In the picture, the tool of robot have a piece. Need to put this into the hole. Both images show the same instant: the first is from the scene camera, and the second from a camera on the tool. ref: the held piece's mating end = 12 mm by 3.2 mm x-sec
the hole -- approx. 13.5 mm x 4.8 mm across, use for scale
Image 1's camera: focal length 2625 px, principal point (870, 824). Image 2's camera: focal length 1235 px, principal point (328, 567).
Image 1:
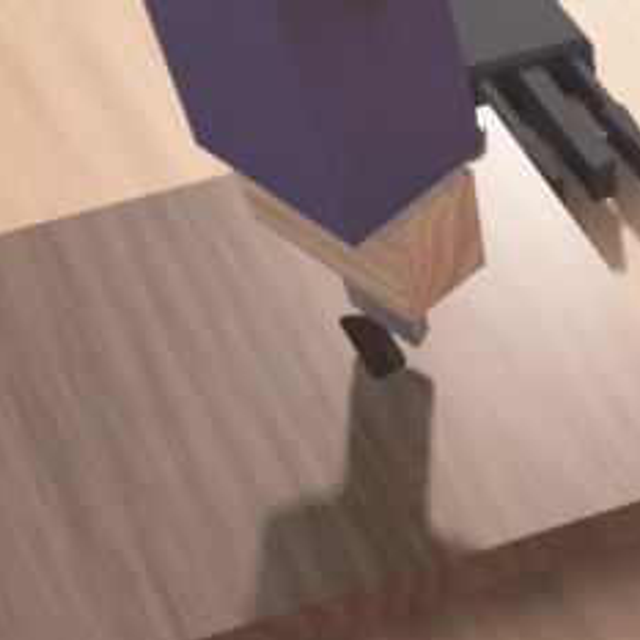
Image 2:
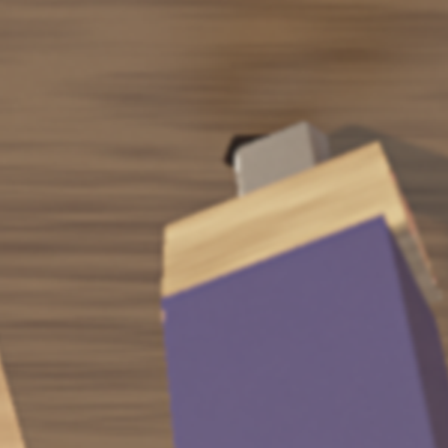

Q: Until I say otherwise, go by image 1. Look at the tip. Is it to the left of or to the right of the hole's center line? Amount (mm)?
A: right, 3 mm

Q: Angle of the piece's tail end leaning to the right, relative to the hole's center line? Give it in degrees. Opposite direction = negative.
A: -6

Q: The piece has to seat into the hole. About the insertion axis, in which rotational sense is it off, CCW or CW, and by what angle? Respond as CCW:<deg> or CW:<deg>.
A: CCW:22

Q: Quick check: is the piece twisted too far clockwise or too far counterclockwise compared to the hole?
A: counterclockwise

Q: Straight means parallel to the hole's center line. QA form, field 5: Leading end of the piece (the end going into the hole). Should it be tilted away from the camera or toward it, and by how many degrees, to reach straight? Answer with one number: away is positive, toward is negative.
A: -9°
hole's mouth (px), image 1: (374, 343)
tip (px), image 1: (393, 319)
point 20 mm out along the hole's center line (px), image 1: (348, 195)
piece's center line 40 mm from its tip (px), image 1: (308, 46)
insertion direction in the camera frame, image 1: [0.00, 0.68, 0.73]
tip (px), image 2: (276, 144)
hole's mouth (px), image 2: (276, 150)
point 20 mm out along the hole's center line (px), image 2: (272, 253)
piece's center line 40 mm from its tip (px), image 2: (319, 406)
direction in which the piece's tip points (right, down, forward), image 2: [-0.13, -0.86, 0.49]
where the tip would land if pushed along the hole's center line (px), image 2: (277, 131)
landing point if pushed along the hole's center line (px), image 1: (396, 338)

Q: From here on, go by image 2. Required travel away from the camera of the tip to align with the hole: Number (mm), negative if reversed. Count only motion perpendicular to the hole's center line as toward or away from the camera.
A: 3

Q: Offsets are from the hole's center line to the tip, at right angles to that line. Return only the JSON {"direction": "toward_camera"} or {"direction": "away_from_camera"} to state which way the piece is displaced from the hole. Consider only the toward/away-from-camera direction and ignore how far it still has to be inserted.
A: {"direction": "toward_camera"}

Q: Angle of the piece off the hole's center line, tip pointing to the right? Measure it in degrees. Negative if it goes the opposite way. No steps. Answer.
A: -8

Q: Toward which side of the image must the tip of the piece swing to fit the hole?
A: Right
